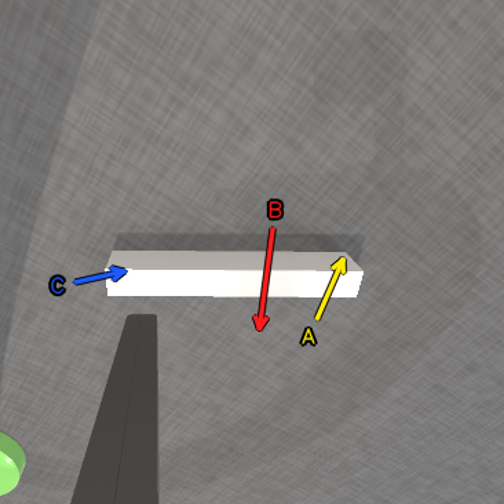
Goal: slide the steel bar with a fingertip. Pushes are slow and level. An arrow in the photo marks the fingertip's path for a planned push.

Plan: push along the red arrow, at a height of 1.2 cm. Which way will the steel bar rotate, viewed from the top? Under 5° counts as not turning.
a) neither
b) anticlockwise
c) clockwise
c
